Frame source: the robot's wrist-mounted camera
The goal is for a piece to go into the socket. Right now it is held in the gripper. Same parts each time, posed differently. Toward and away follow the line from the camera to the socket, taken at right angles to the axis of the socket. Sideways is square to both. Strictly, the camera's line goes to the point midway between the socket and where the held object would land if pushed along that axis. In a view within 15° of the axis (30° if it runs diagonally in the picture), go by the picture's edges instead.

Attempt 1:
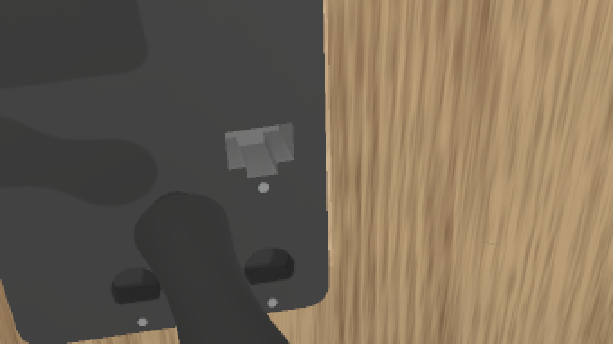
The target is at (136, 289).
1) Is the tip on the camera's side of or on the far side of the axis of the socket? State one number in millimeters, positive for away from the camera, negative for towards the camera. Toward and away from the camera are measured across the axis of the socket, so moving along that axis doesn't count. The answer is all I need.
-23.5
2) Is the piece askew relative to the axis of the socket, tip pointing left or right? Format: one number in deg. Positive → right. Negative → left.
-7
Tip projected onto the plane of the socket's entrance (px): (170, 181)
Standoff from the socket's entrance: 13.5 mm

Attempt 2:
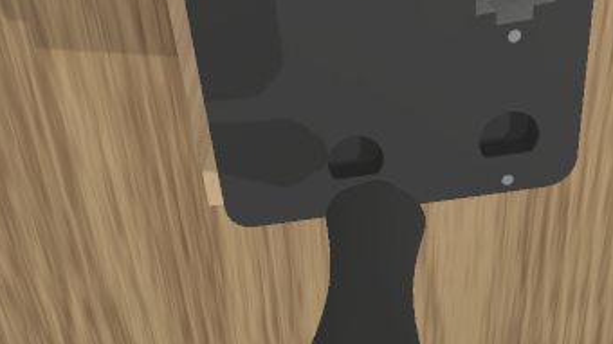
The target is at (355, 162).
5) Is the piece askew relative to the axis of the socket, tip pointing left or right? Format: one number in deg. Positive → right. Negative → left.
9
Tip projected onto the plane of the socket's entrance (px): (363, 160)
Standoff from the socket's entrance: 17.4 mm
